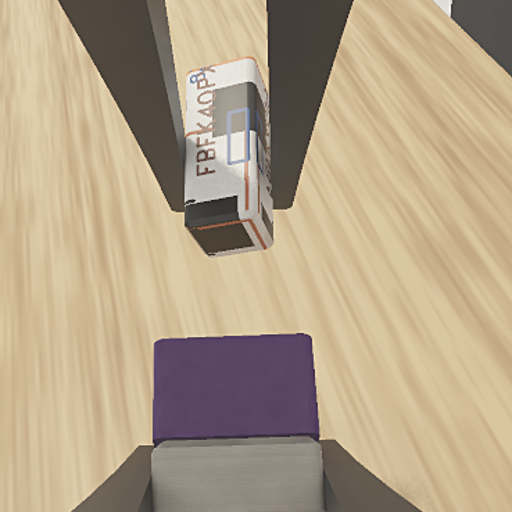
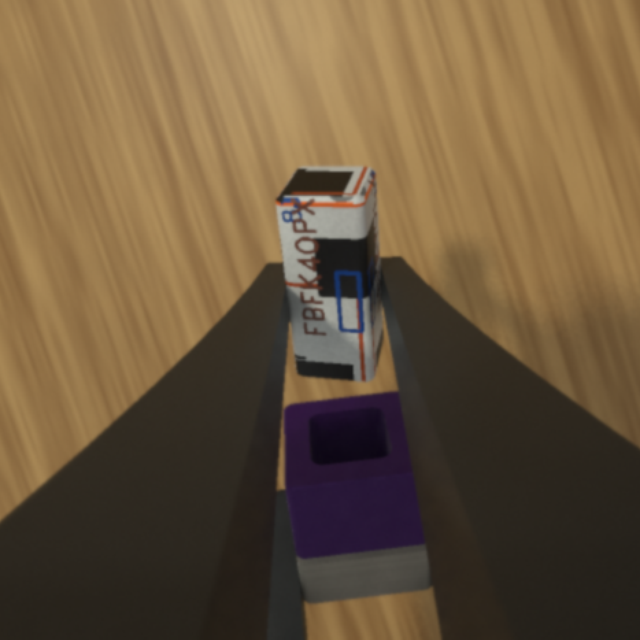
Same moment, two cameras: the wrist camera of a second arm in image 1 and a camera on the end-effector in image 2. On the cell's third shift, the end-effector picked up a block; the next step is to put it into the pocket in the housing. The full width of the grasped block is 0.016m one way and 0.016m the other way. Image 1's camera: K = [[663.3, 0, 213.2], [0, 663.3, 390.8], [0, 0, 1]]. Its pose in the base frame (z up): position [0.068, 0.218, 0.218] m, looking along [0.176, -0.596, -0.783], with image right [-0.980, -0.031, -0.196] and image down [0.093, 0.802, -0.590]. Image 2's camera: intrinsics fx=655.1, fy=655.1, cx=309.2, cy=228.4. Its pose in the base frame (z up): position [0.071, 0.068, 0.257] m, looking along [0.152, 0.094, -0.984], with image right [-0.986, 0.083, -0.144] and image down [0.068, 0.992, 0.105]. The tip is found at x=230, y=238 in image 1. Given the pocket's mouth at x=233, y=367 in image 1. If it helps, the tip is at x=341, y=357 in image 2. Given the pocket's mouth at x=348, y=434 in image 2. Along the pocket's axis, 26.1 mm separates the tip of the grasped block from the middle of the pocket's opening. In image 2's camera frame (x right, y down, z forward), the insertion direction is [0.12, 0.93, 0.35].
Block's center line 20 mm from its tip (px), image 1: x=229, y=157
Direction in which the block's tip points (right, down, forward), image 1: [0.00, 0.96, -0.28]
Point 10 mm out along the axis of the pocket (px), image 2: x=344, y=398
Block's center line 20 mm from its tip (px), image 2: x=334, y=274
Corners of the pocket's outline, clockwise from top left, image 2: x=307, y=415, x=382, y=405, x=394, y=456, x=310, y=466
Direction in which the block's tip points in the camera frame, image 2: [0.09, 0.90, 0.43]
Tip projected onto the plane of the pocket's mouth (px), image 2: x=353, y=459
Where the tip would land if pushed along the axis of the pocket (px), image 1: x=234, y=349
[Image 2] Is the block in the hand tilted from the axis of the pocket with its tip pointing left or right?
Left
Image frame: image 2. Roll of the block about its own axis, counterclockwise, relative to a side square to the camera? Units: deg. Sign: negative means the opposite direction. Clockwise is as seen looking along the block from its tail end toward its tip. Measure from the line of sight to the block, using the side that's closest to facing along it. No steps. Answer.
-13.9
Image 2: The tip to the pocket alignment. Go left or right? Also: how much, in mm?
0.5 mm left
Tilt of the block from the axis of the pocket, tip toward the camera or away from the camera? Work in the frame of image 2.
Away
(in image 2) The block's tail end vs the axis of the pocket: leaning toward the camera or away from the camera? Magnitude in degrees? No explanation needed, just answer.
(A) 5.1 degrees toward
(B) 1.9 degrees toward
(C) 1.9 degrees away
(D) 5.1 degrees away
A
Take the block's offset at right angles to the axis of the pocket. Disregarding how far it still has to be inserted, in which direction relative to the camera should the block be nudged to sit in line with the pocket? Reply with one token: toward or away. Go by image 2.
away
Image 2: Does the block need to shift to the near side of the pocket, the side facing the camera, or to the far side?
far
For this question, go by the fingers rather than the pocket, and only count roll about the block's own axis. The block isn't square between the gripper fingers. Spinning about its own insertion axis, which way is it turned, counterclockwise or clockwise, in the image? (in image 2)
clockwise
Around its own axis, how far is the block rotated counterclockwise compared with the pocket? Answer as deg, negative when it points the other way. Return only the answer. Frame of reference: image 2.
-16.3
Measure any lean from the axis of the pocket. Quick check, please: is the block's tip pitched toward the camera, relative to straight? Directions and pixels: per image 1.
No
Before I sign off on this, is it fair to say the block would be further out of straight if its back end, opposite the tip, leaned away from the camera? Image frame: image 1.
No
